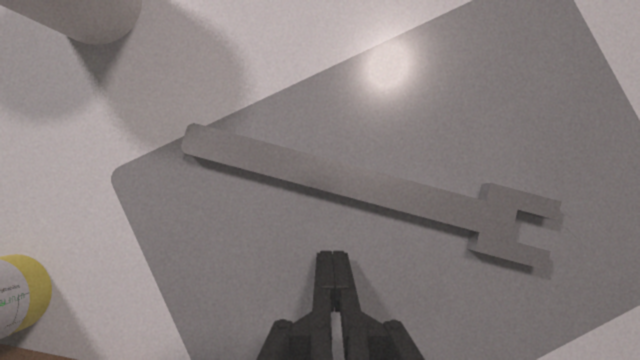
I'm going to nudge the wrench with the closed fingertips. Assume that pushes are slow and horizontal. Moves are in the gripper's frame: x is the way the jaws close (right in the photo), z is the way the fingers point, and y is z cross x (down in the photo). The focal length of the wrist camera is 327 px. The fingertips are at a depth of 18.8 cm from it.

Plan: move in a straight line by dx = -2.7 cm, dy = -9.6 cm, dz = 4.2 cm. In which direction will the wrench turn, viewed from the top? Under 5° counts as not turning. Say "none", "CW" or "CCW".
CW
